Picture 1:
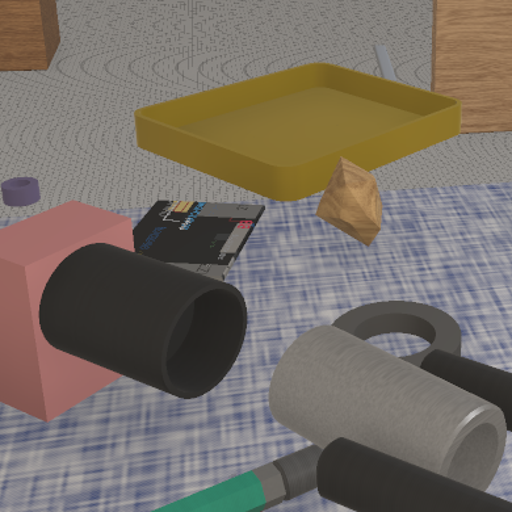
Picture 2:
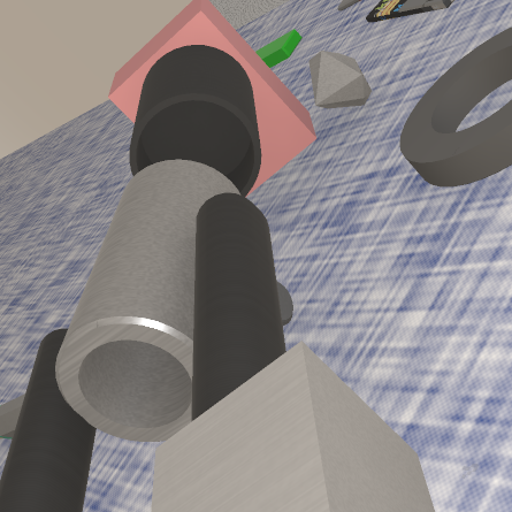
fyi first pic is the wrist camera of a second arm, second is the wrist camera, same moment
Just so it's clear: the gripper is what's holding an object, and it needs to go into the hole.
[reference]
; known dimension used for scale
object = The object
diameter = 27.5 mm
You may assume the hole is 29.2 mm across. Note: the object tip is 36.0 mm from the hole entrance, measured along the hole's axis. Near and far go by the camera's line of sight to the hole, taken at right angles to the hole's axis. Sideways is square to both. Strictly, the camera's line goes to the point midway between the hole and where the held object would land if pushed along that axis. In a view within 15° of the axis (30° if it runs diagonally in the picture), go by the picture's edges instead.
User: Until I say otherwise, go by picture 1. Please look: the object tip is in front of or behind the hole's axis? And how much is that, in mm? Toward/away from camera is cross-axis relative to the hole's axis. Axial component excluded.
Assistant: in front, 2.1 mm

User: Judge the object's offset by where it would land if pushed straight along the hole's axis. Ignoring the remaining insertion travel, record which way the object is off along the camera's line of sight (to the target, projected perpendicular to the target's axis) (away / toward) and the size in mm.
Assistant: Toward, 2.1 mm

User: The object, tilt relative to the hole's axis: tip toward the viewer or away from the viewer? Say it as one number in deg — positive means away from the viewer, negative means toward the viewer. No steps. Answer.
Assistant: +7

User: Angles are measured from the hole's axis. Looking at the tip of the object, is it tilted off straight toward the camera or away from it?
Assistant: Away

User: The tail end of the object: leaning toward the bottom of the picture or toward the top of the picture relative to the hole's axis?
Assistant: down
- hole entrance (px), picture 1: (206, 340)
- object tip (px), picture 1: (310, 375)
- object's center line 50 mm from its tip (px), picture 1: (460, 456)
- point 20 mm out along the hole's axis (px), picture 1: (264, 361)
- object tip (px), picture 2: (183, 217)
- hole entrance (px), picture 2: (195, 157)
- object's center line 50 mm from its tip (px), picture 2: (139, 371)
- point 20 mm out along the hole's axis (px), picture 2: (194, 189)
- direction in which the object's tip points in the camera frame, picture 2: [0.13, -0.57, 0.81]
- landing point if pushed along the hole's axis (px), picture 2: (186, 155)
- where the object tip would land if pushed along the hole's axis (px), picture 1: (203, 336)

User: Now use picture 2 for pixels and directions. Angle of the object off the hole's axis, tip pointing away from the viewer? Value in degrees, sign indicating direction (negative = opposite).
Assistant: -7

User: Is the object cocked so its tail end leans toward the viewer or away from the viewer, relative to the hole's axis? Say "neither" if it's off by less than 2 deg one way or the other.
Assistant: away

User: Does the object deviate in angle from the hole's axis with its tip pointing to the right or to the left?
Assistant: right

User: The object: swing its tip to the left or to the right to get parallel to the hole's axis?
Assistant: left
